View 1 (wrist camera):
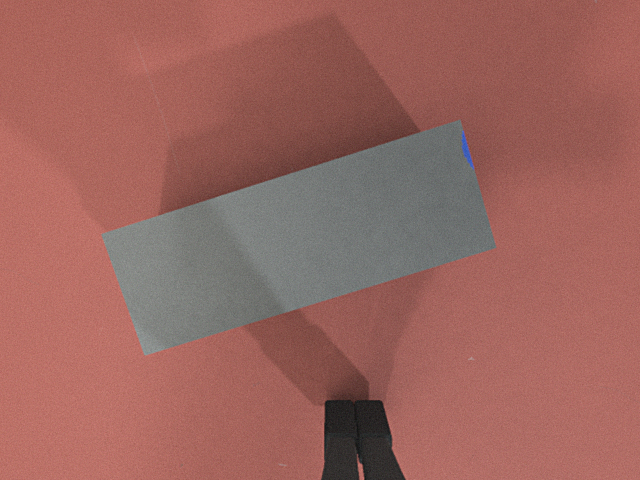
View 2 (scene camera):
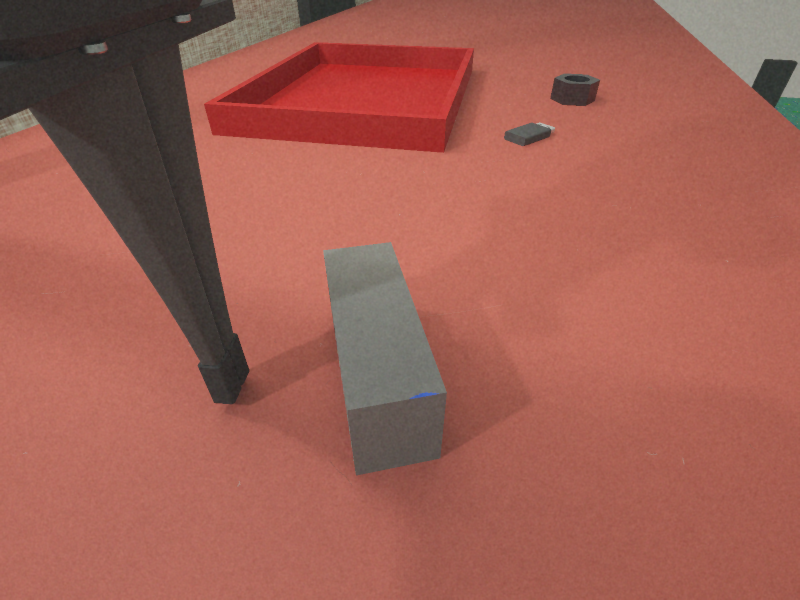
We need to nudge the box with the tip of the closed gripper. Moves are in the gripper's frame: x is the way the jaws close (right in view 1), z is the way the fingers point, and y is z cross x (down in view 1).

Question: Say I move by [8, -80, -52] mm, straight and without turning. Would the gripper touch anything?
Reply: Yes
